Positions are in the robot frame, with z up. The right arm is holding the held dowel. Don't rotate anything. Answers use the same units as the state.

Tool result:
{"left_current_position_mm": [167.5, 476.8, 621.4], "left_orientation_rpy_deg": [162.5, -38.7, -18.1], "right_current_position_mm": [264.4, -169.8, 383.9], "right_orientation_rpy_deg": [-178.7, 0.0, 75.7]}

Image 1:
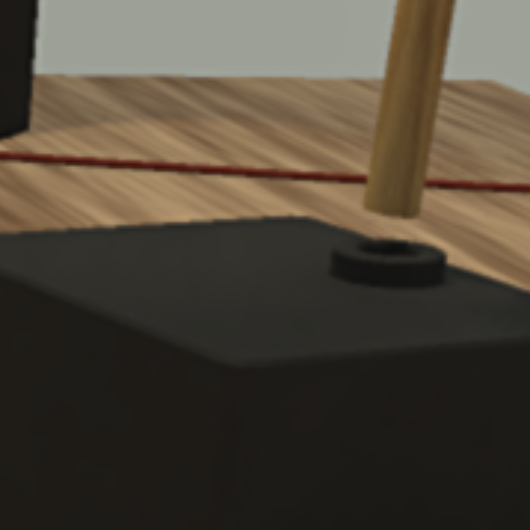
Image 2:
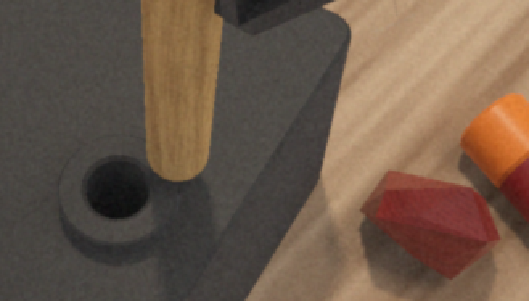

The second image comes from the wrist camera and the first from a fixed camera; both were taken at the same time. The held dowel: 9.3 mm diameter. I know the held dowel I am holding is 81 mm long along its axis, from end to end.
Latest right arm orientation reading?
[-178.7, 0.0, 75.7]

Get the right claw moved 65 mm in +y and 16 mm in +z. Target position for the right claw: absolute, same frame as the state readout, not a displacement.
[264.4, -104.8, 399.9]
